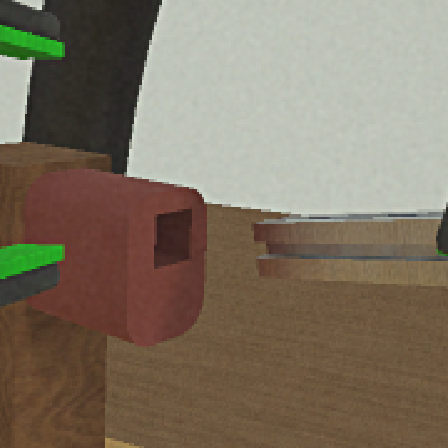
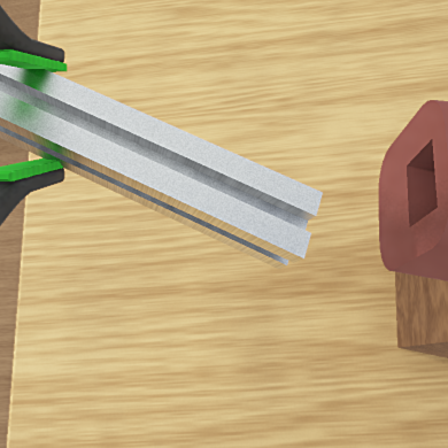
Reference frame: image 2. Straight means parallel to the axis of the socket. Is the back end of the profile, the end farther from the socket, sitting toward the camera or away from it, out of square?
Toward the camera

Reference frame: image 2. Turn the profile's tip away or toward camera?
toward

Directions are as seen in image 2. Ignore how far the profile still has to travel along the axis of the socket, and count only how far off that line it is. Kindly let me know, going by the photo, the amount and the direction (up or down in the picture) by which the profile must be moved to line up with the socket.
Up, 14 mm

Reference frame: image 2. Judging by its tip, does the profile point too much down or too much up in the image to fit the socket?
down

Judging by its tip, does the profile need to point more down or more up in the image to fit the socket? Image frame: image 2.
up

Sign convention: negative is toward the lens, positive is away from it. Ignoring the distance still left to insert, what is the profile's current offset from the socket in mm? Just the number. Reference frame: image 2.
-5

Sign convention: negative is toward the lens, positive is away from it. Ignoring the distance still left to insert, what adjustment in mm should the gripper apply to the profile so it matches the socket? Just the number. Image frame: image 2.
5
